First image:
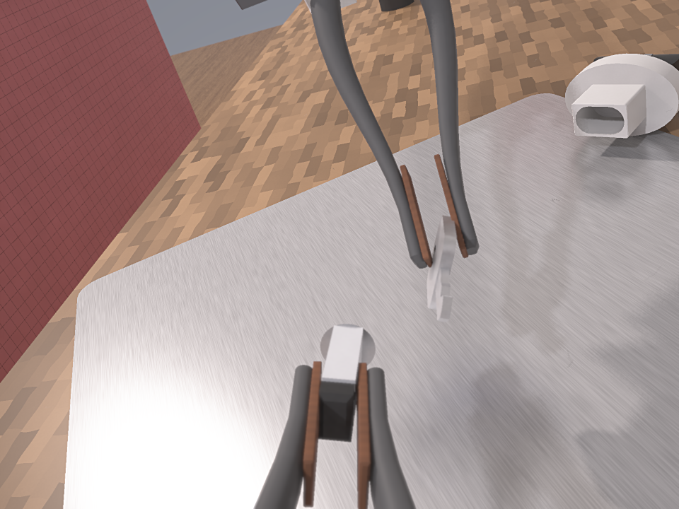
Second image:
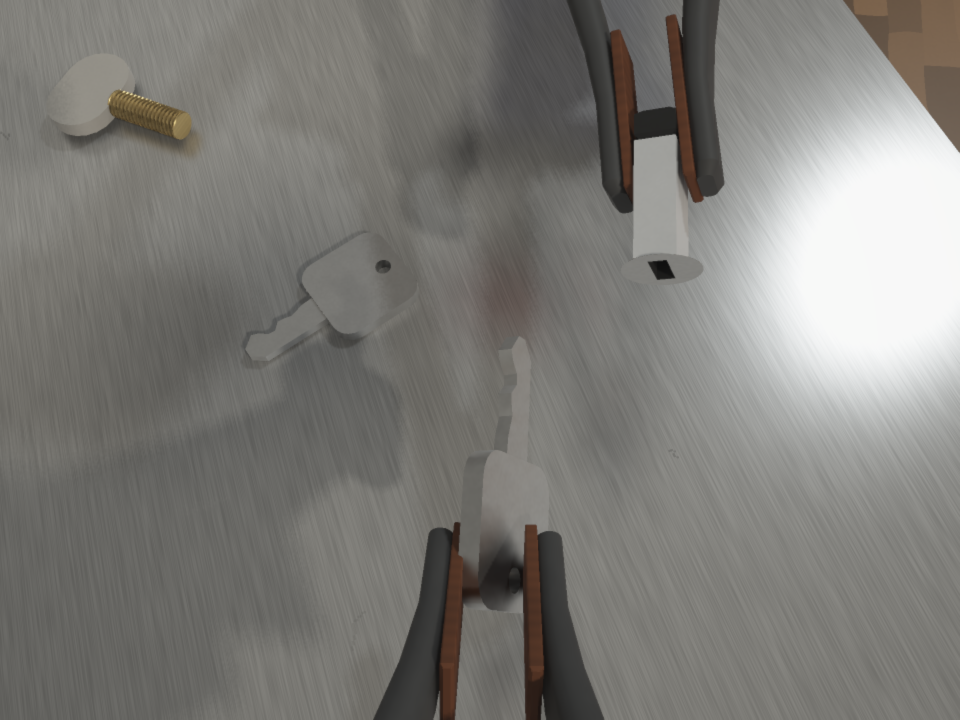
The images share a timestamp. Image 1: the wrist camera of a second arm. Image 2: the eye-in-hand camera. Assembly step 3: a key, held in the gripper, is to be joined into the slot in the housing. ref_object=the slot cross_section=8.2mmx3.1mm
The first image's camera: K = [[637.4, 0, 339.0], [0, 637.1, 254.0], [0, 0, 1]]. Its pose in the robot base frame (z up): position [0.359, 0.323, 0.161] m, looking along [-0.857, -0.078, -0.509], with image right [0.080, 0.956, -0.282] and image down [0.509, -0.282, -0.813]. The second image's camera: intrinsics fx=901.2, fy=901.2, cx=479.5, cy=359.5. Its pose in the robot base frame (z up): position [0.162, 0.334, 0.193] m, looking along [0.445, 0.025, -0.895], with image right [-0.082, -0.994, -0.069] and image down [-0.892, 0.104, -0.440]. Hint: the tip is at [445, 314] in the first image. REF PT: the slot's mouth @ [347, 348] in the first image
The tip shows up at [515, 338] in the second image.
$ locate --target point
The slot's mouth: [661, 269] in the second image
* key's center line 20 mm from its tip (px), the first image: [442, 279]
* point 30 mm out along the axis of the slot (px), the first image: [357, 291]
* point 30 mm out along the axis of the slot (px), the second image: [662, 448]
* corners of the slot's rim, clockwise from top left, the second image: [647, 261], [666, 259], [675, 278], [657, 279]
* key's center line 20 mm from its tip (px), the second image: [510, 457]
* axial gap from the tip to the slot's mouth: 11.8 mm
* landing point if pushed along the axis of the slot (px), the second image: [518, 272]
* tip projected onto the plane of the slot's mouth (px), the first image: [447, 339]
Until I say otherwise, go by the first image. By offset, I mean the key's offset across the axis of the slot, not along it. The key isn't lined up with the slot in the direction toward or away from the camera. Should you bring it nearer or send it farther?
Farther
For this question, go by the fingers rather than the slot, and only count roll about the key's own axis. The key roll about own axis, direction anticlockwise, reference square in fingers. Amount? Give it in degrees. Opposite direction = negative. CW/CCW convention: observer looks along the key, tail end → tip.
+28
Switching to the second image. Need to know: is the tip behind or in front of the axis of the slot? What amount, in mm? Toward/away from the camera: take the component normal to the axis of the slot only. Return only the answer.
1.8 mm behind
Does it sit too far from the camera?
Yes.
